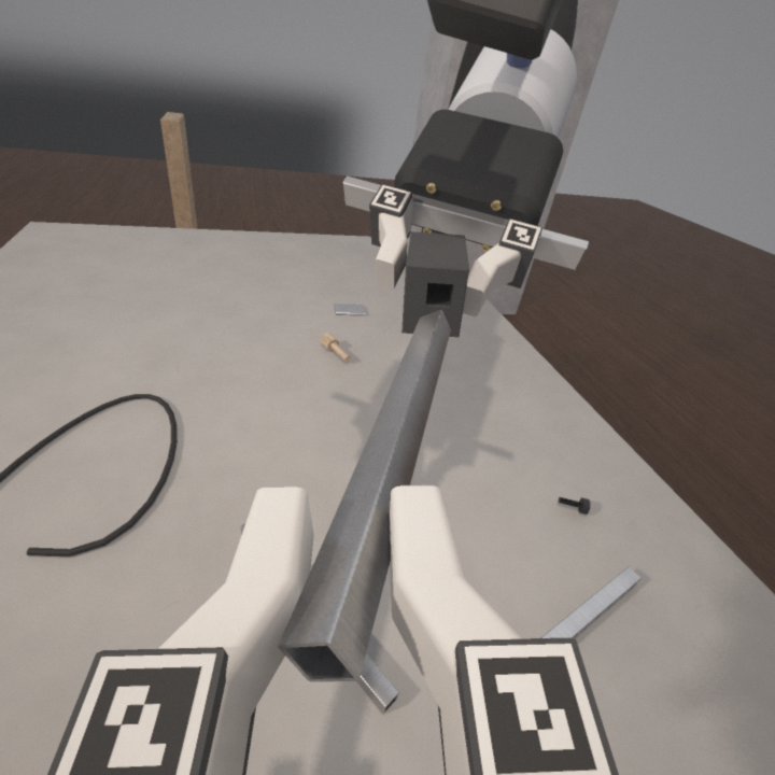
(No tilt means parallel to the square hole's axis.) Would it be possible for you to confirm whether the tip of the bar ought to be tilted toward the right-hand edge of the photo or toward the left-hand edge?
It ought to be tilted toward the left-hand edge.

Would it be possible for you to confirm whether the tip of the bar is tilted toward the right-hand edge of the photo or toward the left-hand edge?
It is tilted toward the right-hand edge.

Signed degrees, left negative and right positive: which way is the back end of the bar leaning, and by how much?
-7.2°

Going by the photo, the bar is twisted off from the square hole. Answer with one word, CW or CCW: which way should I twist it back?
CW

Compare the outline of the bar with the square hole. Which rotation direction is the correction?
Clockwise

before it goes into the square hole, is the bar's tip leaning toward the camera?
no

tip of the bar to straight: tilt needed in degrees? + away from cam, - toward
-6.2°

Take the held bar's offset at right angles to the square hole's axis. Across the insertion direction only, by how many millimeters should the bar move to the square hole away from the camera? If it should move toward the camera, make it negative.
-1.9 mm

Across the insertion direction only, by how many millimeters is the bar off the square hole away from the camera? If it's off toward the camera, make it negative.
+1.9 mm

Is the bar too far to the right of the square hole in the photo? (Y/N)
N

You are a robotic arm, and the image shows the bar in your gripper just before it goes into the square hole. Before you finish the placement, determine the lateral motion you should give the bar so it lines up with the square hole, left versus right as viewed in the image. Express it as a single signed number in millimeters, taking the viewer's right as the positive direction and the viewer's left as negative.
+1.6 mm

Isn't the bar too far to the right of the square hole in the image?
No

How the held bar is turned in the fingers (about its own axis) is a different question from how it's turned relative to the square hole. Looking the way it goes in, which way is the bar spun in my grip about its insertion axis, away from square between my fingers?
Counterclockwise
